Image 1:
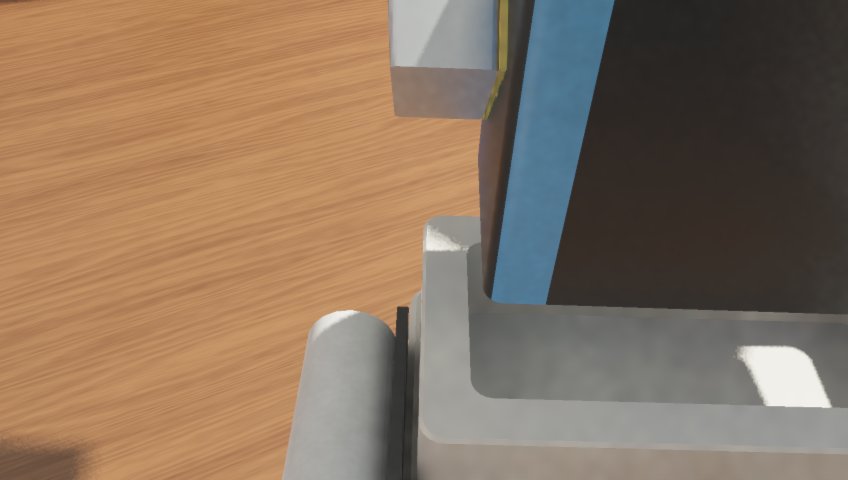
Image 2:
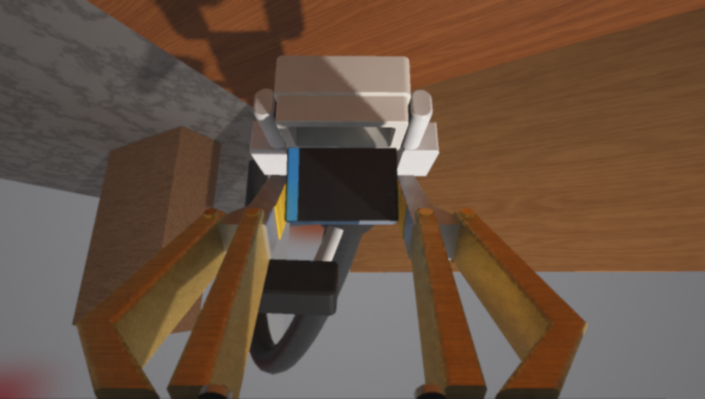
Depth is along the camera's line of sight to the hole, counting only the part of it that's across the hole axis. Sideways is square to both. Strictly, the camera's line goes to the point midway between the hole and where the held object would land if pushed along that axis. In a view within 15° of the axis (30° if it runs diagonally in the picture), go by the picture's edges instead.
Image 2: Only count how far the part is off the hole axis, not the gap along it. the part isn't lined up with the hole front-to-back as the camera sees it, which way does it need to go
back, away from the camera

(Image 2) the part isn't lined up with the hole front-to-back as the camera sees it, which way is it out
forward, toward the camera

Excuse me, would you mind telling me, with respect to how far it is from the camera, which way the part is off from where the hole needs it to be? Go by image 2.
Too near the camera

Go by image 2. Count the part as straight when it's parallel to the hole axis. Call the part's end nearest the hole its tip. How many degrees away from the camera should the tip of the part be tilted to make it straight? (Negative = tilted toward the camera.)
6°

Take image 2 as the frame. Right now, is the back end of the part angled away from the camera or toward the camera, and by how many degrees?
Away from the camera, 6 degrees
